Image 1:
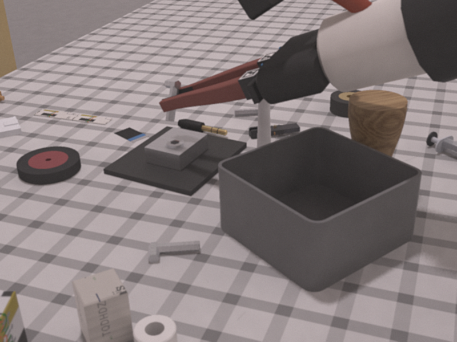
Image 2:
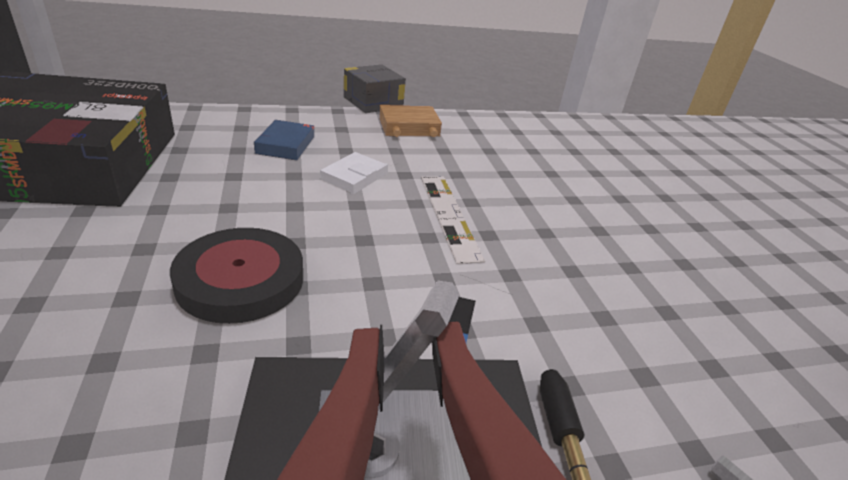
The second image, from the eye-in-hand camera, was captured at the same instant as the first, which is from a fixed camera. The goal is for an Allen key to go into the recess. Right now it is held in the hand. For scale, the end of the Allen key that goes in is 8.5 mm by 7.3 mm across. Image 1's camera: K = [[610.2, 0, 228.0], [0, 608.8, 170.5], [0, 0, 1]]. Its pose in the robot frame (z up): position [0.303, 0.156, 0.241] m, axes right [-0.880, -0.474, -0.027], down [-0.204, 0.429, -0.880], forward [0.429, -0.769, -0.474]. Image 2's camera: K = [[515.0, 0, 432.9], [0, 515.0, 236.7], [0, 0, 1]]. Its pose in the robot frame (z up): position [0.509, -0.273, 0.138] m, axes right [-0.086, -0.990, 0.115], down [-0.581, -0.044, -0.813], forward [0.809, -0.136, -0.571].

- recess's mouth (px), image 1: (174, 142)
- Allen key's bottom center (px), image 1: (169, 121)
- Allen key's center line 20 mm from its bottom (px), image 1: (172, 100)
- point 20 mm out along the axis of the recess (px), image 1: (173, 122)
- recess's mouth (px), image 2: (371, 446)
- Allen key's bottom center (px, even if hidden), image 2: (373, 393)
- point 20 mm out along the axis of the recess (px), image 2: (375, 406)
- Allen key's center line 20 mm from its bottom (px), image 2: (406, 350)
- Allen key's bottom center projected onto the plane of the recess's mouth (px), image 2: (369, 436)
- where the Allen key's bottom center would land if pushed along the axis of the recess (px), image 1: (171, 141)
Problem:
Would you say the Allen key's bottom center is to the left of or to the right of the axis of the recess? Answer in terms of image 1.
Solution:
left
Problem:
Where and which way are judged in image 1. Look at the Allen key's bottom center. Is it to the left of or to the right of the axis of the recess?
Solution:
left
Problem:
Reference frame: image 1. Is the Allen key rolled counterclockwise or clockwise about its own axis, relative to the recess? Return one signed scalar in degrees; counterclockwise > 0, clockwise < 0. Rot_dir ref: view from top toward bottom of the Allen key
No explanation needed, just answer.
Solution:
-22.4
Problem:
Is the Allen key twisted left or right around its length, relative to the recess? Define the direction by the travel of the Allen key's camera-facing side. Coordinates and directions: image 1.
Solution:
left
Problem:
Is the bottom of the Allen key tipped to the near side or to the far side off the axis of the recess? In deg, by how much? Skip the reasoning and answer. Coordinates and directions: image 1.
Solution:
21.5° to the near side
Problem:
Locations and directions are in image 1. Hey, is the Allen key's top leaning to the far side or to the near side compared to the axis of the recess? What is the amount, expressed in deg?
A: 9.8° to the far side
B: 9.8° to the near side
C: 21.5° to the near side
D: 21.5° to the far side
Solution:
D
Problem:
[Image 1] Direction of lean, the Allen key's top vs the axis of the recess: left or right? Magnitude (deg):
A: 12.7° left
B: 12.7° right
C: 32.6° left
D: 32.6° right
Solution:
B
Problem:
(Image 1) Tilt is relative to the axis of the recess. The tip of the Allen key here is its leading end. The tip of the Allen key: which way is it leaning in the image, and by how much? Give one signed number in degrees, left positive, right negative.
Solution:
12.7°
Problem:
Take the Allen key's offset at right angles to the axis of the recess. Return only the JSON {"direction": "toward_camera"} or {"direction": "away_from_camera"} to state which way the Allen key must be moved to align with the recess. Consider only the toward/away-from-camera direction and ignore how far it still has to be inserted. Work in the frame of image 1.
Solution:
{"direction": "toward_camera"}
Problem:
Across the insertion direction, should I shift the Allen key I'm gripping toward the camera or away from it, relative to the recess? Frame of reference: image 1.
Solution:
I should shift it toward the camera.
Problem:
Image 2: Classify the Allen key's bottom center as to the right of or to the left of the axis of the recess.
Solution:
left
